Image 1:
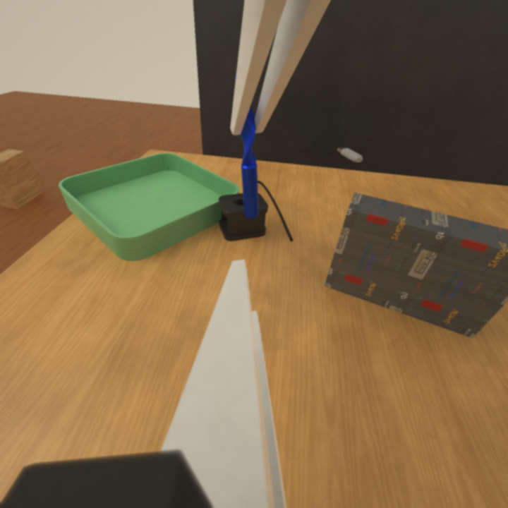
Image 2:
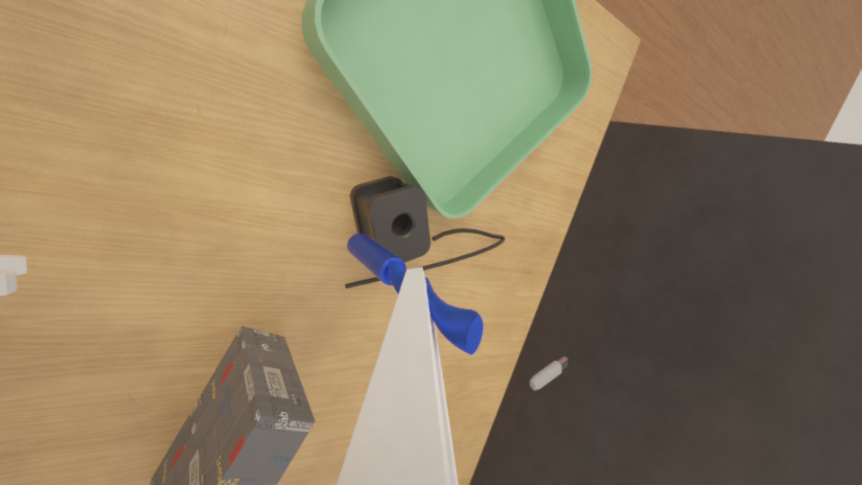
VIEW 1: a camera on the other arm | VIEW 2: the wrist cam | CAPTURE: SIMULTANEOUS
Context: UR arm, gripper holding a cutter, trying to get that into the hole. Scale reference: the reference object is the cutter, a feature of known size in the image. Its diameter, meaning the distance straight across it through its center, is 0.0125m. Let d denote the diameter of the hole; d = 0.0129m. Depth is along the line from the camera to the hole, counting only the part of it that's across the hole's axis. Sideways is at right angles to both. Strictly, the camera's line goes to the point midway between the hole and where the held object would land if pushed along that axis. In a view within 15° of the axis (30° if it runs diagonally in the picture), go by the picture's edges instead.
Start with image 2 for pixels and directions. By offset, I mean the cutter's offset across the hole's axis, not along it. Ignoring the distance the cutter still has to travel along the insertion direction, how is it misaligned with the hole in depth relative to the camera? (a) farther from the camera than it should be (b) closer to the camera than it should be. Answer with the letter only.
b

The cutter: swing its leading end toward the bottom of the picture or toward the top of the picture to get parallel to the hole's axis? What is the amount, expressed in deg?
up, 3°

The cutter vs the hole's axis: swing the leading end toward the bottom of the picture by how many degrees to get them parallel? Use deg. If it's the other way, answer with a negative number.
-3

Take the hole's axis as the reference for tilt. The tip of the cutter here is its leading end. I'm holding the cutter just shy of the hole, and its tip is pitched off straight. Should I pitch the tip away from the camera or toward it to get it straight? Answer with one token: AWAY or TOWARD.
TOWARD

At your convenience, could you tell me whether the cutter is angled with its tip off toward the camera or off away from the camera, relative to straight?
Away

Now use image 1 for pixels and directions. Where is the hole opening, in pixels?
(241, 201)

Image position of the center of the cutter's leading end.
(251, 215)

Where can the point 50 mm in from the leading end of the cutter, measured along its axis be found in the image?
(248, 160)

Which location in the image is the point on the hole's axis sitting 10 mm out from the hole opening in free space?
(241, 191)

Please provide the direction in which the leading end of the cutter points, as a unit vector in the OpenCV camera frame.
[0.04, 0.74, 0.67]

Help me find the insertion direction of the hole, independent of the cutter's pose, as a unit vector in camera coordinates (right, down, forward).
[-0.05, 0.77, 0.64]

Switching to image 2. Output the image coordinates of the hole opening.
(403, 225)

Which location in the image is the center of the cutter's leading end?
(357, 244)

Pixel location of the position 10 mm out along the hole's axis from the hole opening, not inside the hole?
(411, 231)

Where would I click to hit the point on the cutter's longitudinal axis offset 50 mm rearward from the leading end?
(396, 274)

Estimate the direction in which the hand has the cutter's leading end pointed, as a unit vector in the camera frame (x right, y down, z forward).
[-0.49, -0.25, 0.84]

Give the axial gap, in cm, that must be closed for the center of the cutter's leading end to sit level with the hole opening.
0.2 cm

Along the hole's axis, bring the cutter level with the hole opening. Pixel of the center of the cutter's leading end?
(356, 243)

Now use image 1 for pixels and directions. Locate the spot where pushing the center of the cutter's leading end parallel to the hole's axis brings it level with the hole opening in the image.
(251, 216)

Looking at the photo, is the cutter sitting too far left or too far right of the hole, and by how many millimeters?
Too far right, 10 mm

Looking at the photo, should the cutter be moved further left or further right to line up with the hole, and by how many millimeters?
Further left, 10 mm
